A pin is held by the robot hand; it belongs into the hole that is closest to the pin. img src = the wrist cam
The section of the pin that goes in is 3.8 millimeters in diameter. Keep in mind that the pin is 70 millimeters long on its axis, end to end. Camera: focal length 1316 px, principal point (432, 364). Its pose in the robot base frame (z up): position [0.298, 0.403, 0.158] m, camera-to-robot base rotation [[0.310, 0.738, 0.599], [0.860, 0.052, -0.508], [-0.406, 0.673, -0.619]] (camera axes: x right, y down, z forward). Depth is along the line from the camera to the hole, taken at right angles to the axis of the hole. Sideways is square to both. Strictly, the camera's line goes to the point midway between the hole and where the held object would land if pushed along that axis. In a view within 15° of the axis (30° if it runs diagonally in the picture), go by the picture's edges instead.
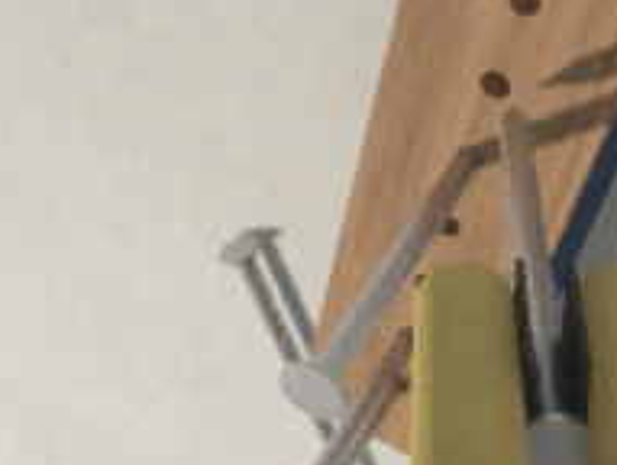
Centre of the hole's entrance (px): (495, 85)
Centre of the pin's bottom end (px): (512, 107)
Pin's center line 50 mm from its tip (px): (538, 326)
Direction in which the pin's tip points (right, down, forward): [0.00, -0.57, 0.82]
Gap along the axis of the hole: 3 mm
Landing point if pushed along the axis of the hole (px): (521, 93)
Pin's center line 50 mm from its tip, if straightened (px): (329, 380)
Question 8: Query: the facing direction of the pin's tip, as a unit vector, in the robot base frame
[0.07, -0.45, -0.89]
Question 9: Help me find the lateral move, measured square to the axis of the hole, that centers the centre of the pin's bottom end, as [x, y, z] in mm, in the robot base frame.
[-1.5, -3.2, 0.0]
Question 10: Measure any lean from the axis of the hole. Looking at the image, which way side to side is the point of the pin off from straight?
Left
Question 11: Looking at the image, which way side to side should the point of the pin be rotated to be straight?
Right
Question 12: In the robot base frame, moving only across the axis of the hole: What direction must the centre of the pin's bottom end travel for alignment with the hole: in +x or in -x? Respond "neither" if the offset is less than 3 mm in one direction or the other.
neither
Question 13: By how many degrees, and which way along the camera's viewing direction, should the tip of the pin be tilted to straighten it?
22.5° toward the camera
